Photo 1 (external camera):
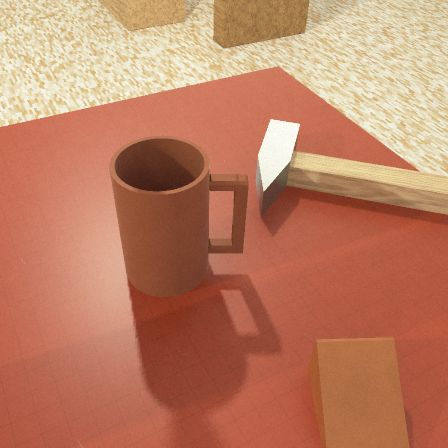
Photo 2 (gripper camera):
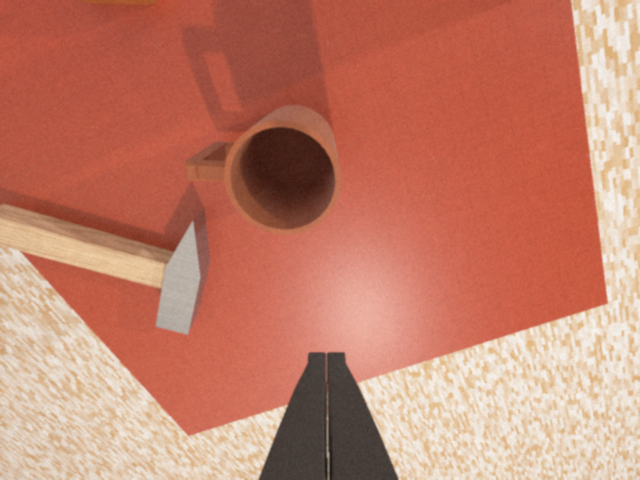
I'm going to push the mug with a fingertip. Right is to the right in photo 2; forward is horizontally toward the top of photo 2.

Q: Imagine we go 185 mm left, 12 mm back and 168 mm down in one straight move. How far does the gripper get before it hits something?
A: All the way
